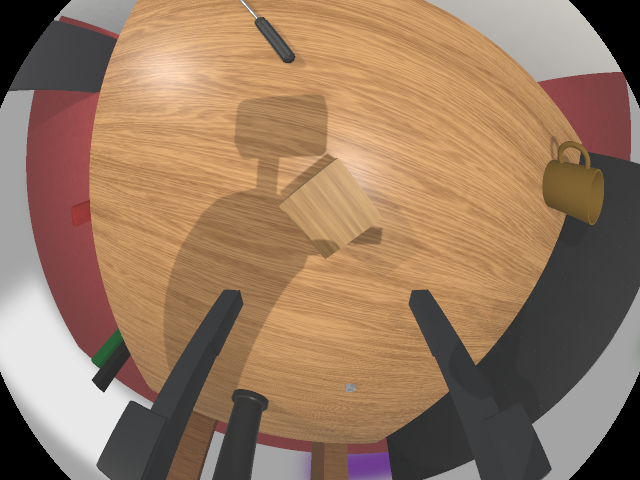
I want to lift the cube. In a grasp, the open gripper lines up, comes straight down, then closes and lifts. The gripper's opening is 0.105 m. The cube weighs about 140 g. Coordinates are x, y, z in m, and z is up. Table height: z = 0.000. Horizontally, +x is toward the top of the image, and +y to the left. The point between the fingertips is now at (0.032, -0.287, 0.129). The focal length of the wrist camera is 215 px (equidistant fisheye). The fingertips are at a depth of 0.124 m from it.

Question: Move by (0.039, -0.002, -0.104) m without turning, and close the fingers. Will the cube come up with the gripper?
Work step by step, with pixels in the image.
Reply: Open fingertips: (275, 201) and (380, 201)
Their height above the table: 0.025 m
Way in: clear.
The fingers overlap it by 0.037 m from their tips.
Width at the pads: 0.083 m
Once gripped, the pads press on it about 15° from head-on.
Weight: about 140 g
Center of mass: (330, 203), 0.005 m horizontally from the middle of where it's gripped
The pads can hold that.
Answer: Yes

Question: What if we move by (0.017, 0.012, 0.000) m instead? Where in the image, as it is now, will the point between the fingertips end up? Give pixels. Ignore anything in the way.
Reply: (305, 276)

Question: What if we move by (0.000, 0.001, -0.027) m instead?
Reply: (324, 277)

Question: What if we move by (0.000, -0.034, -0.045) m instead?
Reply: (369, 265)

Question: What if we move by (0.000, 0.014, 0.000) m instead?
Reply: (302, 299)

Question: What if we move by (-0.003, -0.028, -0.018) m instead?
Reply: (366, 287)

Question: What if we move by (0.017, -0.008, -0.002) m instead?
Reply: (339, 274)

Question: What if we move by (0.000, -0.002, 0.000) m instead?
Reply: (329, 300)

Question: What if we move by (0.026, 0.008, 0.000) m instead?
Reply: (312, 260)
